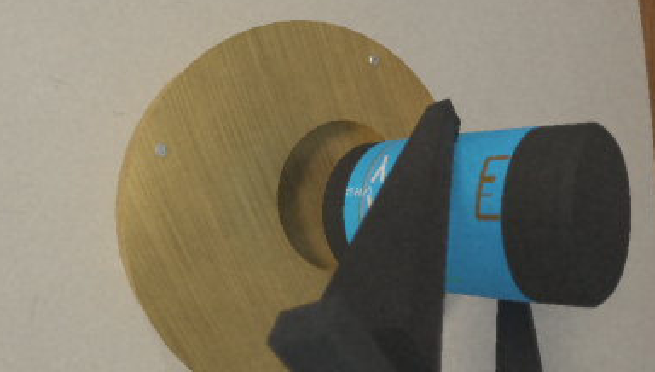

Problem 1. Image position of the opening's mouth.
(346, 197)
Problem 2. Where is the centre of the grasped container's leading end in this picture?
(372, 211)
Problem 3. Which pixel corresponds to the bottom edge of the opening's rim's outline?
(340, 272)
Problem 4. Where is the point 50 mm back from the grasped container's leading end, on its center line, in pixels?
(493, 214)
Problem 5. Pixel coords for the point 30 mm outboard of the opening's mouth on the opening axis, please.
(395, 201)
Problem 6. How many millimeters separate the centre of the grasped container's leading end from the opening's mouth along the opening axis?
12.2 mm
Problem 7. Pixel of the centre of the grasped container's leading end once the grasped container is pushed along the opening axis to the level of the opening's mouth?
(354, 209)
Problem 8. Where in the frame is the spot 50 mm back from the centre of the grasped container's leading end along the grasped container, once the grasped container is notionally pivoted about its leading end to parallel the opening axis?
(475, 223)
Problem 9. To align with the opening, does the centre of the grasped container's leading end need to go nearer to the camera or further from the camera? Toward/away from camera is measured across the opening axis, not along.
Nearer
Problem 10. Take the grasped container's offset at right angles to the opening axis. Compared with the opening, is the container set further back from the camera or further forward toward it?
Further back
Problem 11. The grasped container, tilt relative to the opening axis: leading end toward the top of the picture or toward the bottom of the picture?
Down
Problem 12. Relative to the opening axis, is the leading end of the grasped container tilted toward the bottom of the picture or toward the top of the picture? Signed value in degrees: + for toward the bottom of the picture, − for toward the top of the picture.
3
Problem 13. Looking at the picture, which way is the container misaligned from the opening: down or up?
Down
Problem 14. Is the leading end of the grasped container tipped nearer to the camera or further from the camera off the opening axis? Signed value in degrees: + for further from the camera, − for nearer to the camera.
-9
